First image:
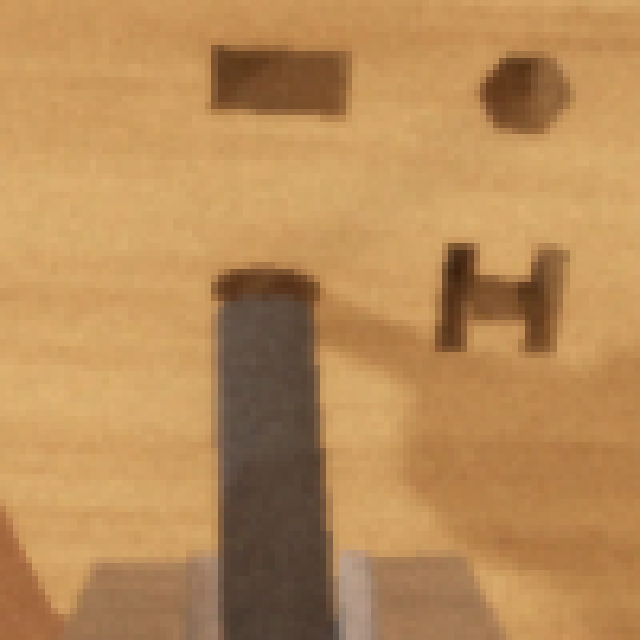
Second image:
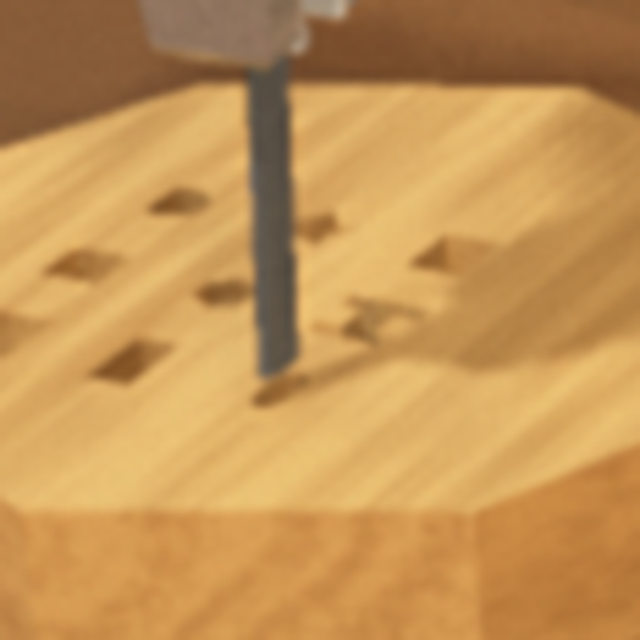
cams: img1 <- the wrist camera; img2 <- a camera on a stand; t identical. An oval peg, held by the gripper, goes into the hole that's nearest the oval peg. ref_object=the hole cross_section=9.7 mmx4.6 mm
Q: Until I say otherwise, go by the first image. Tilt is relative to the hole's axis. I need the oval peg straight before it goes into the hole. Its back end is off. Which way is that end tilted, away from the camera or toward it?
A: Away from the camera.

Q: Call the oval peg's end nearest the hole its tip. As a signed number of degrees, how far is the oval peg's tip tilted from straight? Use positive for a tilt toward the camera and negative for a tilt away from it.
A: +2°
